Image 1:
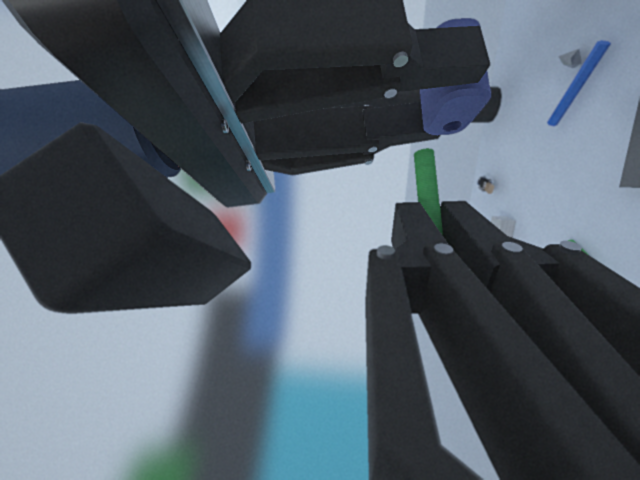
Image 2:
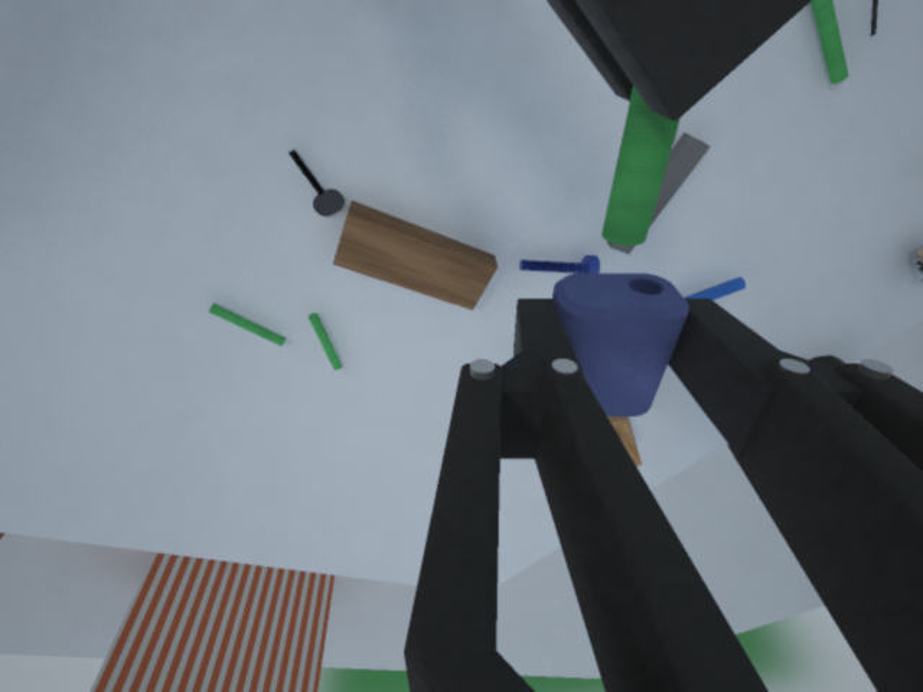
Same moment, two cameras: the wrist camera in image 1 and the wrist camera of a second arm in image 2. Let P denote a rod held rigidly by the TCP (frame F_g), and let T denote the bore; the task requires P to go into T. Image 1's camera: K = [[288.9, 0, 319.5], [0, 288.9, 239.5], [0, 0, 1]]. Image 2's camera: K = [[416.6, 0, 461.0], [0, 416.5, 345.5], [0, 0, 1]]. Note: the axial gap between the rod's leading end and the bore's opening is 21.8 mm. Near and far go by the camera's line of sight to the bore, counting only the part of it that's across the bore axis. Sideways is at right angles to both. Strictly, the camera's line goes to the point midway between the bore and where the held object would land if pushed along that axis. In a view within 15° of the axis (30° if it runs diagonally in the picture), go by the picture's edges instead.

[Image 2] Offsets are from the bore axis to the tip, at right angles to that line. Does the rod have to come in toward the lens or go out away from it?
out
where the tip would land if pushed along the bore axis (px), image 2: [599, 334]
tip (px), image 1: [423, 153]
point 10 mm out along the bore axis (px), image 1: [454, 146]

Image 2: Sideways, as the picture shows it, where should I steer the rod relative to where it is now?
Further right

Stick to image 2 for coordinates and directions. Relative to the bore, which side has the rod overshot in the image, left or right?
Left
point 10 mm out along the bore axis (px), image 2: [657, 248]
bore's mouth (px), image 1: [452, 126]
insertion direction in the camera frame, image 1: [-0.02, -0.98, 0.19]
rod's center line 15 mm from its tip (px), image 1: [427, 189]
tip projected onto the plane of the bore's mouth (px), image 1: [418, 103]
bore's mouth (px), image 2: [646, 285]
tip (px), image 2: [623, 236]

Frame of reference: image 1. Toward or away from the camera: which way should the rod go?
Away from the camera

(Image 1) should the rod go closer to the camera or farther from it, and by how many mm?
farther from the camera, 24 mm

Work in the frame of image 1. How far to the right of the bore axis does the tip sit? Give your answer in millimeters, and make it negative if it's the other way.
-12

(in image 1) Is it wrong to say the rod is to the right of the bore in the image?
Yes
